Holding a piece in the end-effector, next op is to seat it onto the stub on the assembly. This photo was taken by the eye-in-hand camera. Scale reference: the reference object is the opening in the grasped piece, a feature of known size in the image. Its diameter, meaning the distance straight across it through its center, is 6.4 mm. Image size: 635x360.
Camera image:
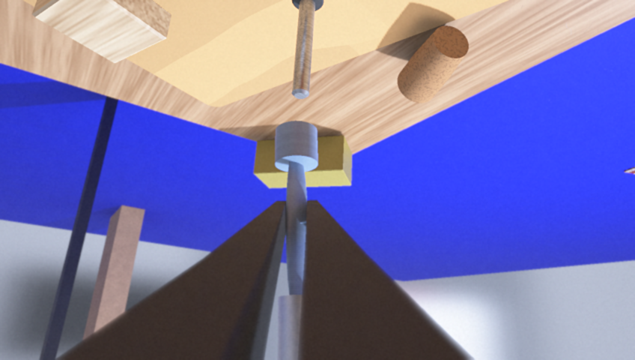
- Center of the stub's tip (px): (300, 96)
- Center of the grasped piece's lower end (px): (296, 130)
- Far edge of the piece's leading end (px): (295, 139)
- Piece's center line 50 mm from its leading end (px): (297, 285)
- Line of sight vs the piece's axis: 62.3°
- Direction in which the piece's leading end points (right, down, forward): [-0.03, -0.93, 0.36]
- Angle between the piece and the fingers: 60.6°
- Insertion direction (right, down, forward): [0.05, -0.94, 0.34]
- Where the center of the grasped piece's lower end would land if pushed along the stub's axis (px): (298, 98)
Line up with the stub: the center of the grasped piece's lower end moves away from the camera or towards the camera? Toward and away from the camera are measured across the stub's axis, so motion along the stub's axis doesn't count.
Towards
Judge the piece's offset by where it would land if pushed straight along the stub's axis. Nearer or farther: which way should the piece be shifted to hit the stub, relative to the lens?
Nearer
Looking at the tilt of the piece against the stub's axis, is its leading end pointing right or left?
Left
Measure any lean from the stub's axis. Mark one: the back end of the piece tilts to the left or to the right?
right
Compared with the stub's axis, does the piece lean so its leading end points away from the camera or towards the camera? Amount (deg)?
Away, 1.6°
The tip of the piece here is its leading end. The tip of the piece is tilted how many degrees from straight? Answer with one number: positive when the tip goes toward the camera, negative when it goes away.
-1.6°
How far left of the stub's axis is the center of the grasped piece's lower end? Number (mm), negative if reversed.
+0.4
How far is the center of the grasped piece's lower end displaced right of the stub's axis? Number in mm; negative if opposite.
-0.4
